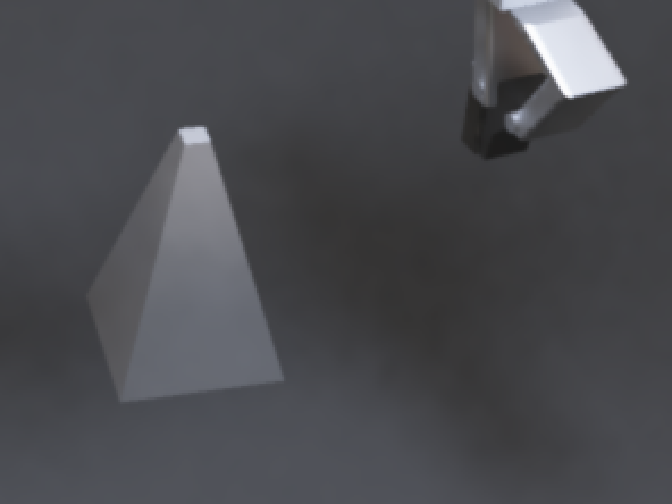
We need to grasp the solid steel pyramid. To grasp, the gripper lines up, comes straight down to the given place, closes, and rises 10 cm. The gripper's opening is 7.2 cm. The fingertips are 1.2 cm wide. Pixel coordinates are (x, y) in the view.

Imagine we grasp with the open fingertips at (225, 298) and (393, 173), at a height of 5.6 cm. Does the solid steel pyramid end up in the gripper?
No
